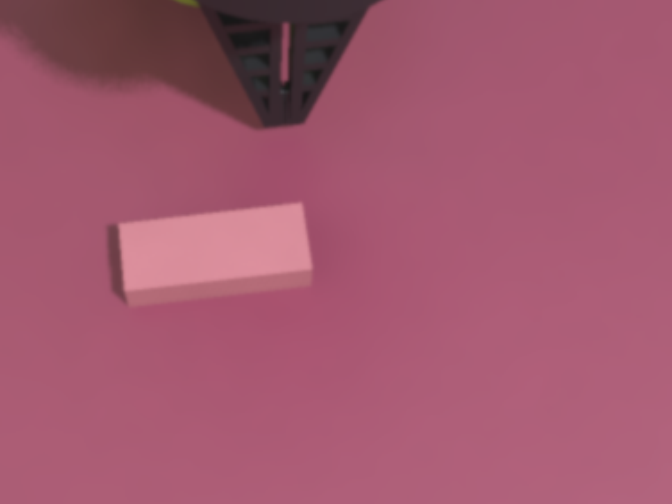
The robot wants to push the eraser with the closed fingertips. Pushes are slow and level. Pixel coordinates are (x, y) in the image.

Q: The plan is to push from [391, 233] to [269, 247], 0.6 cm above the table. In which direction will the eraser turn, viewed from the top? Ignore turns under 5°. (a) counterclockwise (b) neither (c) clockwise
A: b
